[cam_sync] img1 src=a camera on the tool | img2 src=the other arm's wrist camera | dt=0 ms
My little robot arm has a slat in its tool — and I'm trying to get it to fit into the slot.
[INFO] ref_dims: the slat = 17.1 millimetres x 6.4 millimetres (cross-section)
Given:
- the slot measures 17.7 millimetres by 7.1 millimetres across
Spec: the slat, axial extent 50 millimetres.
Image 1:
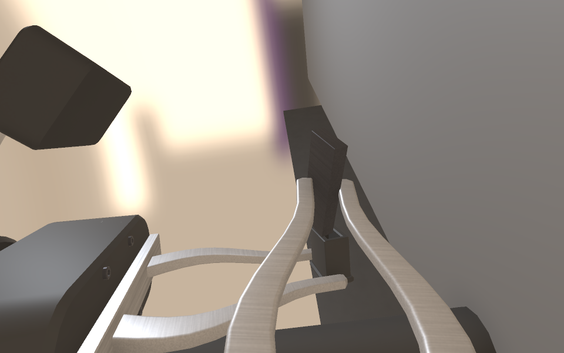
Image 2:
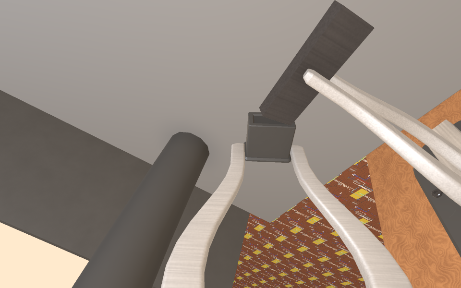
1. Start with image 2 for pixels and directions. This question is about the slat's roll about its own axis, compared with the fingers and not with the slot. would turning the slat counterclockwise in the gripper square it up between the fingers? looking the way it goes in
no
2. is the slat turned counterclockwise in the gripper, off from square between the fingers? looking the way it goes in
yes
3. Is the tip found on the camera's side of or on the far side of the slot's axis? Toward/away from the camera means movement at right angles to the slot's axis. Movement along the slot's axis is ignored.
camera's side
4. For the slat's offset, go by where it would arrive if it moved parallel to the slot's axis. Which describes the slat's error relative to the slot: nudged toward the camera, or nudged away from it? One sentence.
It's nudged toward the camera.
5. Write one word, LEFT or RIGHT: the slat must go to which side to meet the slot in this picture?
LEFT
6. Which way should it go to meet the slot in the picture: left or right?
Left
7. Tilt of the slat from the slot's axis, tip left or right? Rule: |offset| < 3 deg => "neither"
left
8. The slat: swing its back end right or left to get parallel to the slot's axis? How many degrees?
left, 26 deg
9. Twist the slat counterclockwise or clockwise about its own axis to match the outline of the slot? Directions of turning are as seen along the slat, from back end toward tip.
clockwise
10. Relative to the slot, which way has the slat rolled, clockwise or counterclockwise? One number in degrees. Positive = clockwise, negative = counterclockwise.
-13
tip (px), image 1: [317, 223]
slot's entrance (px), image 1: [327, 230]
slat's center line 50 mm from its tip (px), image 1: [329, 138]
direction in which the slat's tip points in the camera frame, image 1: [-0.02, 0.81, 0.59]
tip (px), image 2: [274, 116]
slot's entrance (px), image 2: [271, 119]
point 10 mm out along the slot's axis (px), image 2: [274, 102]
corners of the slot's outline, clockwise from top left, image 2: [254, 114], [287, 115], [289, 123], [254, 122]
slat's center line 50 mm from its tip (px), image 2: [354, 14]
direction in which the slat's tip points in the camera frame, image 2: [-0.46, 0.67, 0.59]
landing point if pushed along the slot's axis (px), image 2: [273, 125]
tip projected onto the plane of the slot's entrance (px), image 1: [318, 233]
